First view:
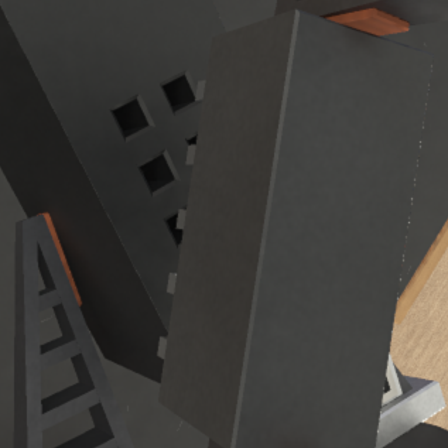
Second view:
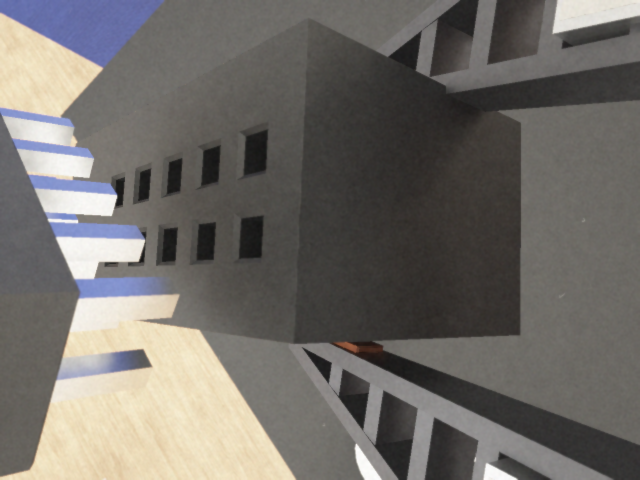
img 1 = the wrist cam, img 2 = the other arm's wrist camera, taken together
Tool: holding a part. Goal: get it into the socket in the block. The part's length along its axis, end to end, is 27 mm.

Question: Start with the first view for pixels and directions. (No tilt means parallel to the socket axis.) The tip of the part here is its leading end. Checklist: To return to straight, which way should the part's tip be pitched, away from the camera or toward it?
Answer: The tip should be pitched 3° toward the camera.

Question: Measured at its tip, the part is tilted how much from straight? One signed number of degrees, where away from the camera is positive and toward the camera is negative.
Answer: +3°

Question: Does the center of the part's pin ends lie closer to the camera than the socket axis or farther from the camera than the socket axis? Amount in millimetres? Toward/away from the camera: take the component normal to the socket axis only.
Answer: 3 mm closer

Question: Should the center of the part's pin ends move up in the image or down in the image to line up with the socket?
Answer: Up

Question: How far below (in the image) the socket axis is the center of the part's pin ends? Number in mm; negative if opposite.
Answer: 2

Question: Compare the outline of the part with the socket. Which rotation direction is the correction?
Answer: Counterclockwise

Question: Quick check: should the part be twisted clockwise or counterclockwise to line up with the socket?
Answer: counterclockwise

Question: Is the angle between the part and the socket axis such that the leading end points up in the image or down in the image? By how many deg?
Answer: 2° up
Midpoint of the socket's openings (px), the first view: x=207, y=211
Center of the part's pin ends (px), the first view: x=214, y=224
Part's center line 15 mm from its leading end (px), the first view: x=275, y=232
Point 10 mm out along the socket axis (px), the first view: x=246, y=212
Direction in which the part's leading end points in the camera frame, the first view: [-0.48, -0.07, 0.87]
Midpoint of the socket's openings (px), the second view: x=169, y=209
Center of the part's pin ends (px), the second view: x=101, y=232
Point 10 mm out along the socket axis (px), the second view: x=78, y=196
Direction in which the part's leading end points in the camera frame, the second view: [0.74, 0.03, 0.68]
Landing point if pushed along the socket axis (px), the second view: x=166, y=239
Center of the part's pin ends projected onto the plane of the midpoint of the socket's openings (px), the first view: x=187, y=222

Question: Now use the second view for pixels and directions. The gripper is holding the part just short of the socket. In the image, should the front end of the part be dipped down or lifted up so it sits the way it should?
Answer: down
